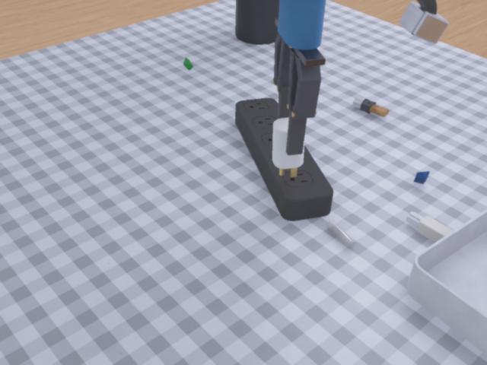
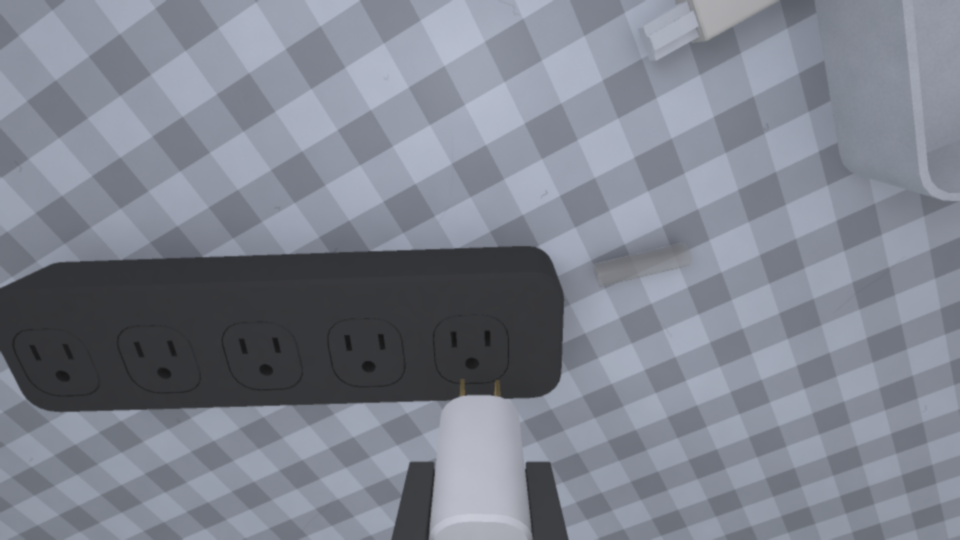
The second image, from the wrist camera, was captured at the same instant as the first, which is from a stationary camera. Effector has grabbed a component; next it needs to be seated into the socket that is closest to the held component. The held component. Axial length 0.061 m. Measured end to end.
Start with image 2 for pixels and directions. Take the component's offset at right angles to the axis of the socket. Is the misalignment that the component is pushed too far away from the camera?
Yes
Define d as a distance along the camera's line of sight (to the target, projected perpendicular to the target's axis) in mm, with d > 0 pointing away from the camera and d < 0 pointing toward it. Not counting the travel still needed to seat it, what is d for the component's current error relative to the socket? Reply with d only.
13
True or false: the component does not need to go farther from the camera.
True
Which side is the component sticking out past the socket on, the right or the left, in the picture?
right
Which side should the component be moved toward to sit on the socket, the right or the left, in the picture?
left
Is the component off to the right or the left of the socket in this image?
The right
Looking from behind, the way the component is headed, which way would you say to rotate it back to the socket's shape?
Counterclockwise.
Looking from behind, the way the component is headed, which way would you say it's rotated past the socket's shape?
Clockwise.
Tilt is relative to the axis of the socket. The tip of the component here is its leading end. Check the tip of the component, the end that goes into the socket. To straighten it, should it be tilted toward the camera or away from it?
Away from it
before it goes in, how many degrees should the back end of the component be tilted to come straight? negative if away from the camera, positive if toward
+3°
